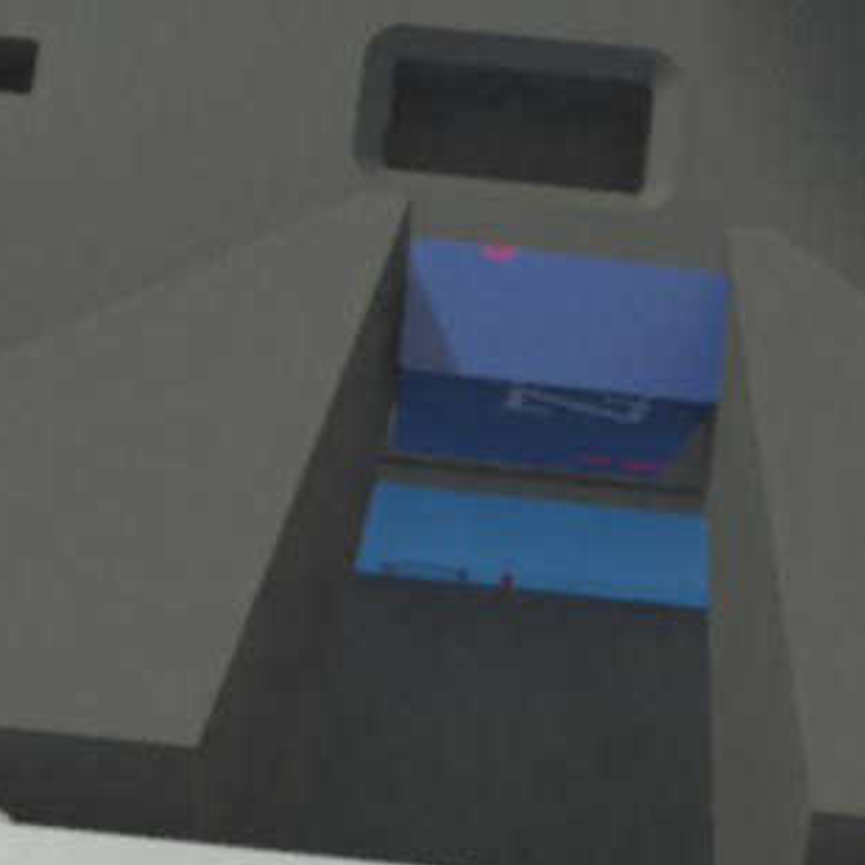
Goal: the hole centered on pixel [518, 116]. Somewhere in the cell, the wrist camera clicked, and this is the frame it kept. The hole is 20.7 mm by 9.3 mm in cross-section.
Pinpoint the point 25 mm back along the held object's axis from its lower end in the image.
(564, 322)

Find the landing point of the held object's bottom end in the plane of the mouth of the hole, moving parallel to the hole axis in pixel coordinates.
(531, 413)

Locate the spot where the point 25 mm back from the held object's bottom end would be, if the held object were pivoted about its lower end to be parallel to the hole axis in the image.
(549, 319)

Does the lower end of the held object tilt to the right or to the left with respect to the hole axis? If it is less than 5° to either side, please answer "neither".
neither

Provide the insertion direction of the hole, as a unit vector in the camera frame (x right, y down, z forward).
[-0.02, 0.26, 0.96]

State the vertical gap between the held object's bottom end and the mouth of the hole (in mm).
1.5 mm

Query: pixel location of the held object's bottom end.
(532, 409)

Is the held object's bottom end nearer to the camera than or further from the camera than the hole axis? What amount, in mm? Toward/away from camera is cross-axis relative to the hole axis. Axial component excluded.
Nearer, 22.9 mm

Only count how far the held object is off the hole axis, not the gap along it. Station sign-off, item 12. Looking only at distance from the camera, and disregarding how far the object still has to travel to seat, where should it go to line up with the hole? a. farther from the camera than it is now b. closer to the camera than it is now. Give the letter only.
a
